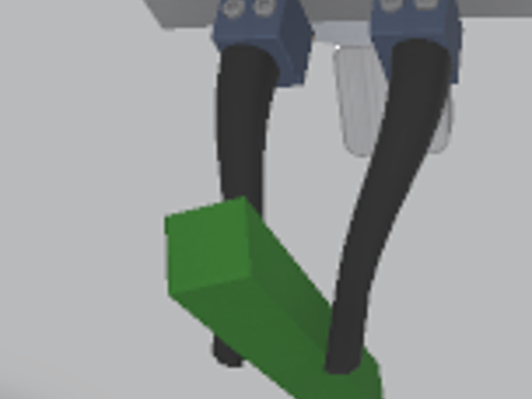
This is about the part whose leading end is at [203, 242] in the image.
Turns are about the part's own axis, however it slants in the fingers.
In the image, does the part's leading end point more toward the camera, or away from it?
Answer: toward

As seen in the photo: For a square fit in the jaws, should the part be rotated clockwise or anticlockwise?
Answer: clockwise
